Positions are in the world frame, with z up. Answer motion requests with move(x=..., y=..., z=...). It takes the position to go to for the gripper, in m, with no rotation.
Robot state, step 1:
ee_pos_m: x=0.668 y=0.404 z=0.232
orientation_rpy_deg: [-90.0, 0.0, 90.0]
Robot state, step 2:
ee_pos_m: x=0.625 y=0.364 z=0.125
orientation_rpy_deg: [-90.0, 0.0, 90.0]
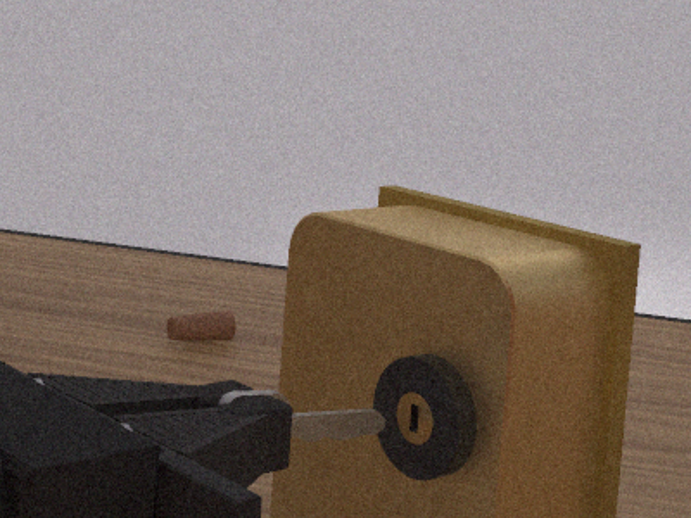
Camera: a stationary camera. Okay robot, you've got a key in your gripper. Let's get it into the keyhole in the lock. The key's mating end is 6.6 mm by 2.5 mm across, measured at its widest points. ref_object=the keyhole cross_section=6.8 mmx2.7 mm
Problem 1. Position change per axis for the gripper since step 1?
x=-0.043 y=-0.040 z=-0.107

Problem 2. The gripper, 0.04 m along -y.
move(x=0.625, y=0.324, z=0.125)
